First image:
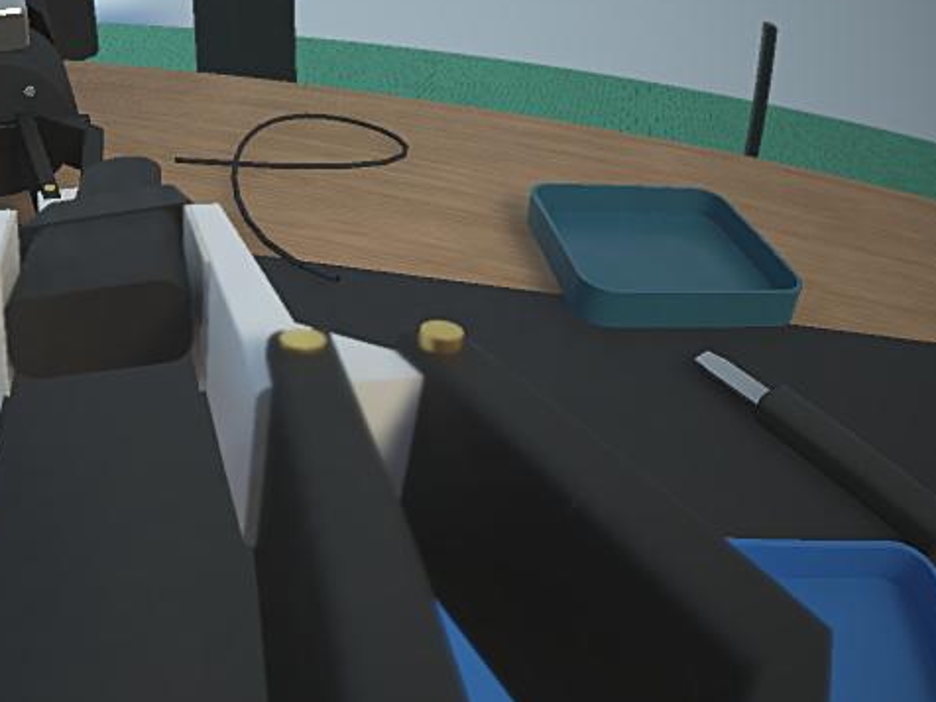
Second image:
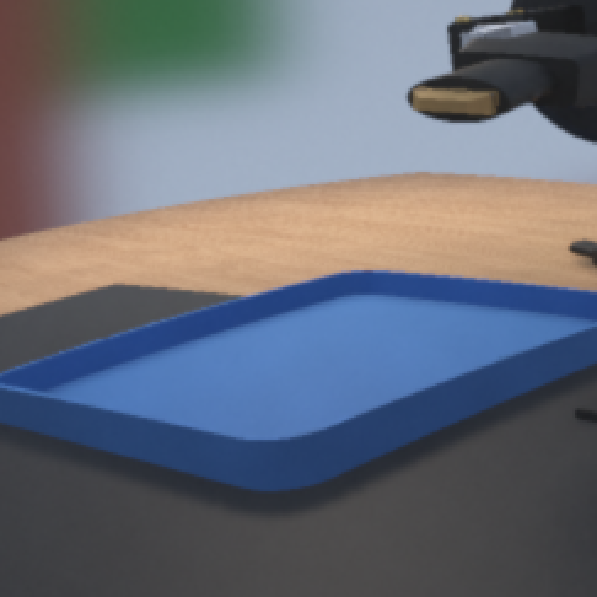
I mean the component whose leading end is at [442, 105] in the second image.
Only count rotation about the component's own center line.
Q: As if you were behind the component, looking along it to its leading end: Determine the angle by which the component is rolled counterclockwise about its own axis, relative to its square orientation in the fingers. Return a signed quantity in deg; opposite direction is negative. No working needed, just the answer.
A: 8.8
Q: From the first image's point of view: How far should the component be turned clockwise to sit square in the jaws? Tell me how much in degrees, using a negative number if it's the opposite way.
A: 8.8
